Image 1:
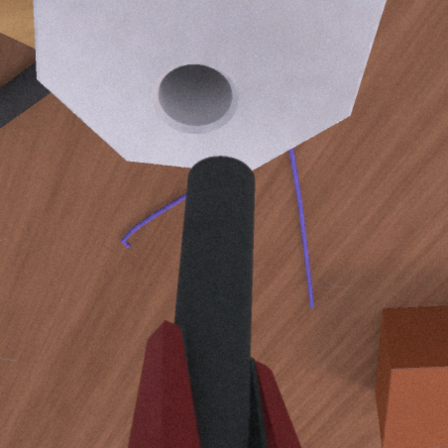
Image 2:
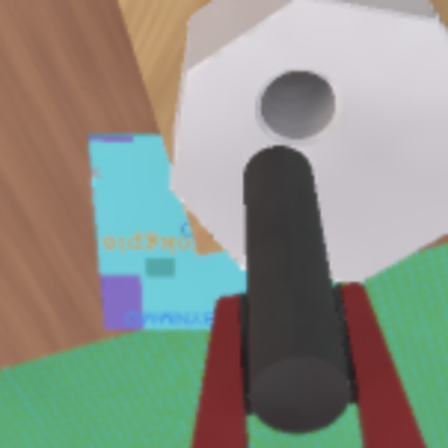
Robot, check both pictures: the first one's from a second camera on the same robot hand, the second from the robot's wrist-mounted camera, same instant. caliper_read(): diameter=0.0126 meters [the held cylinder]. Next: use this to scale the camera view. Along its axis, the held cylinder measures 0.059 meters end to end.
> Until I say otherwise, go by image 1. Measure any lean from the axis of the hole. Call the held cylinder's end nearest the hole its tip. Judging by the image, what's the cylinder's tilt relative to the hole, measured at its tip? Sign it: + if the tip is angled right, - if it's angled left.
1.7°

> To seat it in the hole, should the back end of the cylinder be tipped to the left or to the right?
right

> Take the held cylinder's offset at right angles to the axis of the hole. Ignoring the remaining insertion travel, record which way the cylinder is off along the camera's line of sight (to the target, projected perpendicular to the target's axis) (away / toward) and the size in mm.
Away, 1.5 mm

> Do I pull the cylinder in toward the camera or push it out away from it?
Pull it in toward the camera, 1.5 mm.

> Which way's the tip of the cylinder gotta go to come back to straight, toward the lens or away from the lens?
Away

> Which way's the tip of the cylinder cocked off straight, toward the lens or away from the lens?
Toward

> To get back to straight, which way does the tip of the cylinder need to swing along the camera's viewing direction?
Away from the camera

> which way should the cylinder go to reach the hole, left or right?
left

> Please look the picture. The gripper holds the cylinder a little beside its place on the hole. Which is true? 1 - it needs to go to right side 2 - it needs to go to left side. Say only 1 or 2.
2
